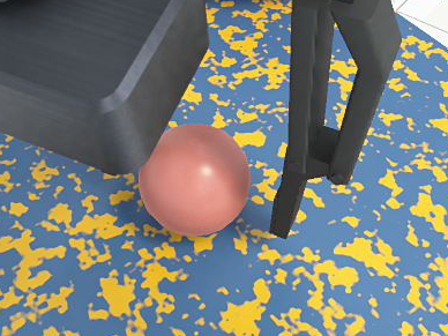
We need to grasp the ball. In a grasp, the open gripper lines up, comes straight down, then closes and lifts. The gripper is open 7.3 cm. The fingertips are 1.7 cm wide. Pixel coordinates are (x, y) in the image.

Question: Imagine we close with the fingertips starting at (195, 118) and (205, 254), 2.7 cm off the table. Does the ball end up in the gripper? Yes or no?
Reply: Yes
